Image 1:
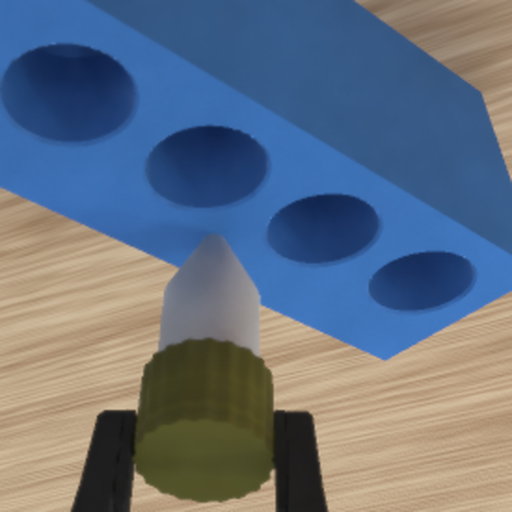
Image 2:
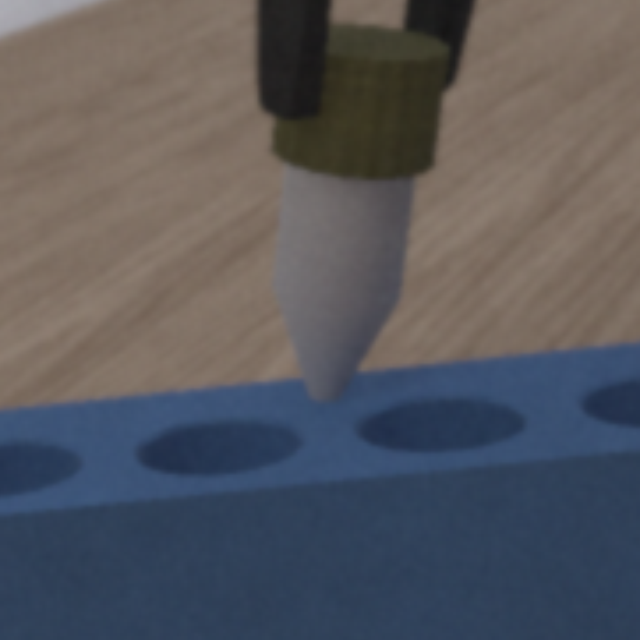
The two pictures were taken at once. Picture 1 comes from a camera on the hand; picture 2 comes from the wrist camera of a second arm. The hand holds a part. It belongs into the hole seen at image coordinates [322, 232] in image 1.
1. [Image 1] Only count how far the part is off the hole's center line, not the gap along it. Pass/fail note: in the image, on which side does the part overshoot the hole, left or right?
Left
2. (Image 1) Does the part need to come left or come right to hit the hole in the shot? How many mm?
Right, 17 mm
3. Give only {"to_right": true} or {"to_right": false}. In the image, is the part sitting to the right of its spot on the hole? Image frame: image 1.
{"to_right": false}
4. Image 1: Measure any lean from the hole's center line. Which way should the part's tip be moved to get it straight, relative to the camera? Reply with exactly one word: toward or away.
toward
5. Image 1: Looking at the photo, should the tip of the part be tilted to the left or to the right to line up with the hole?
To the left.
